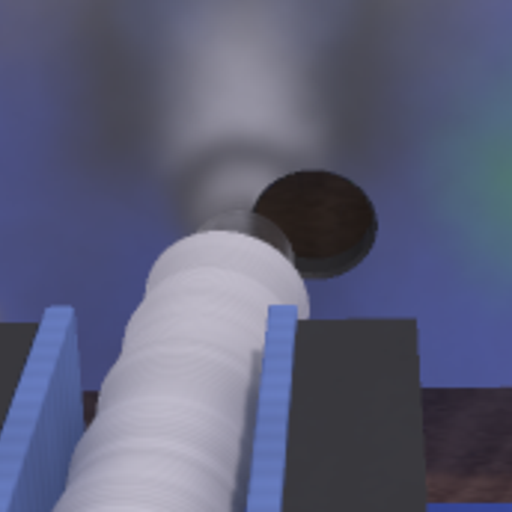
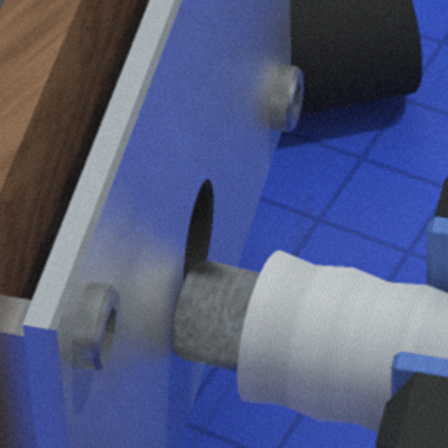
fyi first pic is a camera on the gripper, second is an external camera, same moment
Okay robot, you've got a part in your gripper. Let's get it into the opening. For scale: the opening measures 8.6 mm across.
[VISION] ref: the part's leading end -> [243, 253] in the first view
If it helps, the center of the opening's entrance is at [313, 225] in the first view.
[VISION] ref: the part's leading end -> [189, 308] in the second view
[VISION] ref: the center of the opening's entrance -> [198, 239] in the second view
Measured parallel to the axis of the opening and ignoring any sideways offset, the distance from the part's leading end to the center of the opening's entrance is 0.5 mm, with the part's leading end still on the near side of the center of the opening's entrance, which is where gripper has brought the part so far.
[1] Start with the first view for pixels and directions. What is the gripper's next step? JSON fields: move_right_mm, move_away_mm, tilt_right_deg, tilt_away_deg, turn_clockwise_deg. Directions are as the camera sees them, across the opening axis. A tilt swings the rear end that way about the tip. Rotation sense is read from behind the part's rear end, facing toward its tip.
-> {"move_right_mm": 4.9, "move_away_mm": -2.6, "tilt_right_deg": 6, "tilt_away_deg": 0, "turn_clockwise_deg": 0}
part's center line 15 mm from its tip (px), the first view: [196, 397]
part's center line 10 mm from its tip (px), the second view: [318, 339]
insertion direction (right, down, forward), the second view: [-0.94, -0.14, 0.31]
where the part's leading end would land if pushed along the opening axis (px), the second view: [183, 307]
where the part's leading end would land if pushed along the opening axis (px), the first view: [243, 249]
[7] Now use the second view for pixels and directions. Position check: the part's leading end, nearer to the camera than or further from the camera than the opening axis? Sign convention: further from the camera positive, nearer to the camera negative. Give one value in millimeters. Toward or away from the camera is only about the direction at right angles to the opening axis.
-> -2.0
